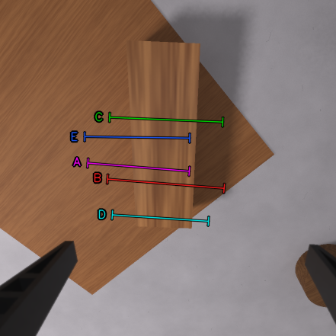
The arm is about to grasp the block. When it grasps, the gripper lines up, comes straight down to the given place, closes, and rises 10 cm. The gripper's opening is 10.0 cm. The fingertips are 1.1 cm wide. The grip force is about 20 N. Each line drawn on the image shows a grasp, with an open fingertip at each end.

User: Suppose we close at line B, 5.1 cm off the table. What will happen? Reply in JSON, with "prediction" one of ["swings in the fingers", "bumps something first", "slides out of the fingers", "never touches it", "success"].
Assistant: {"prediction": "never touches it"}
